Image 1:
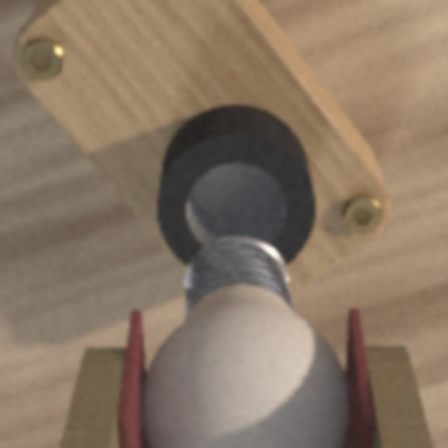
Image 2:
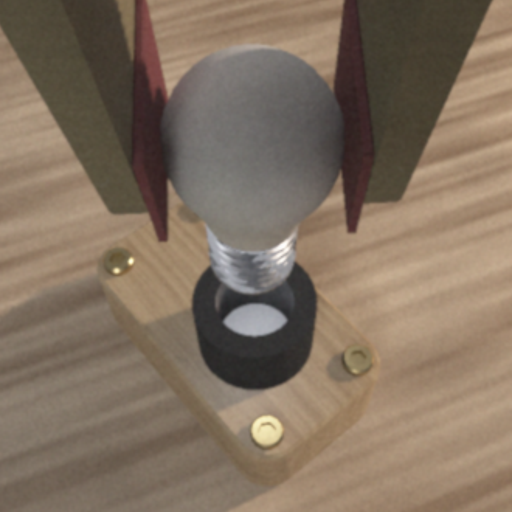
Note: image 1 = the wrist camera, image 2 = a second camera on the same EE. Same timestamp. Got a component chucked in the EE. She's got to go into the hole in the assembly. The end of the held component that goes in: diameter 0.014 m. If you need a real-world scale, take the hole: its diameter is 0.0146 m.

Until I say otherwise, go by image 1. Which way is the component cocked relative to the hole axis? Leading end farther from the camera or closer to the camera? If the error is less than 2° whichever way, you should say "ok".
closer
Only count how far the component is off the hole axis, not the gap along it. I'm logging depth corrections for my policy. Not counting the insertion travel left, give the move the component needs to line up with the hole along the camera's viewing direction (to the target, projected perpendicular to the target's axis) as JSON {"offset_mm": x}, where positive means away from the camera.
{"offset_mm": -2.6}
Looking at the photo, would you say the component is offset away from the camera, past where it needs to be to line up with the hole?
Yes
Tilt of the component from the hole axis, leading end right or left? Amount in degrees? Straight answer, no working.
1° left
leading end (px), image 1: (236, 280)
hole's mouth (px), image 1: (236, 210)
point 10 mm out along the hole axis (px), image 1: (237, 237)
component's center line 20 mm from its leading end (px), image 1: (242, 362)
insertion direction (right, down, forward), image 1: [-0.01, -0.42, 0.91]
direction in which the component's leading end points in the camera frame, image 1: [-0.03, -0.48, 0.88]
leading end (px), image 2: (252, 258)
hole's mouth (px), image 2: (254, 300)
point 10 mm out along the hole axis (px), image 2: (254, 271)
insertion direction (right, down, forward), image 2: [-0.02, 0.49, 0.87]
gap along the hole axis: 18.3 mm
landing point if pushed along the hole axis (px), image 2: (253, 313)
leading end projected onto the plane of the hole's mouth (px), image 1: (234, 227)
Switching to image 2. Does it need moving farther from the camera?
Yes.
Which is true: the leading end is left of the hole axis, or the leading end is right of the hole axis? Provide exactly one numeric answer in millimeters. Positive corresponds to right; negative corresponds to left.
-0.3
